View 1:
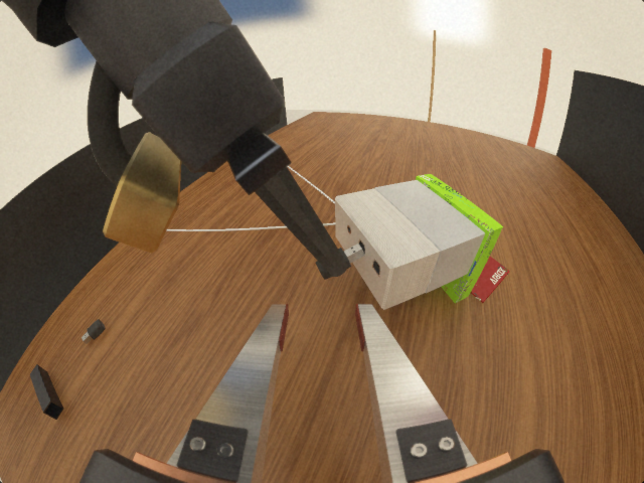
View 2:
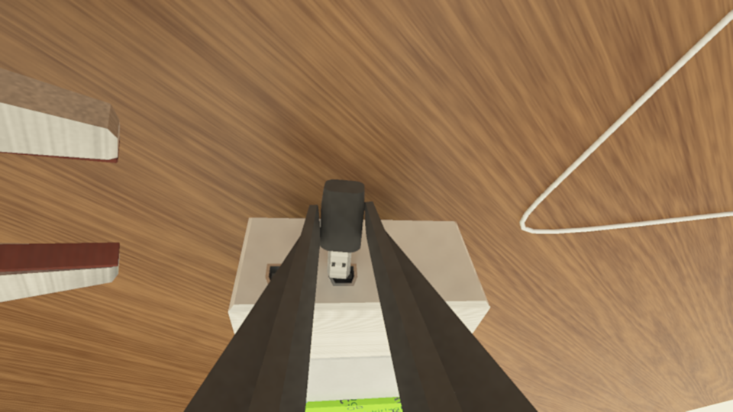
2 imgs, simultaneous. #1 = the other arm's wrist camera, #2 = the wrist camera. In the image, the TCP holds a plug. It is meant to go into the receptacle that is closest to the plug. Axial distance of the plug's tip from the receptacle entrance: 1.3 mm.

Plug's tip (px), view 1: [361, 248]
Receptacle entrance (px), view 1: [361, 246]
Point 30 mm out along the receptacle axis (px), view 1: [322, 258]
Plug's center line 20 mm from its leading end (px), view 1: [336, 262]
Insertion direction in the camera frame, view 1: [0.94, -0.25, 0.23]
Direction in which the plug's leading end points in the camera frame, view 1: [0.88, -0.47, 0.01]
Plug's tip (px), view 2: [338, 272]
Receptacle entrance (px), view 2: [342, 274]
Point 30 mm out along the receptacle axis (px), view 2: [350, 214]
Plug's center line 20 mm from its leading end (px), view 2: [341, 222]
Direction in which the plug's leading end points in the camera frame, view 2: [-0.09, 0.91, 0.41]
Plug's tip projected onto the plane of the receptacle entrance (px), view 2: [338, 274]
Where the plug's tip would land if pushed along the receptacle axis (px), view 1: [362, 248]

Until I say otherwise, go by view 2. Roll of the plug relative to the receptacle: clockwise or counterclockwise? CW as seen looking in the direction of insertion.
Clockwise

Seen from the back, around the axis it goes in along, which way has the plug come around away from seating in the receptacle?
Clockwise

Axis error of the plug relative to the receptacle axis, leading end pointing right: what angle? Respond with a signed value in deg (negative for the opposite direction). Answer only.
2

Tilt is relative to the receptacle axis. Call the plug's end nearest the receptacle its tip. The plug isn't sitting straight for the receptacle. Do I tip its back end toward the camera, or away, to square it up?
Toward

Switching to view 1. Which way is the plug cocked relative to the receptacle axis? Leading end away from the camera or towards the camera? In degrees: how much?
14° towards

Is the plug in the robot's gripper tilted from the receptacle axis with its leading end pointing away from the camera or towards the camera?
Towards
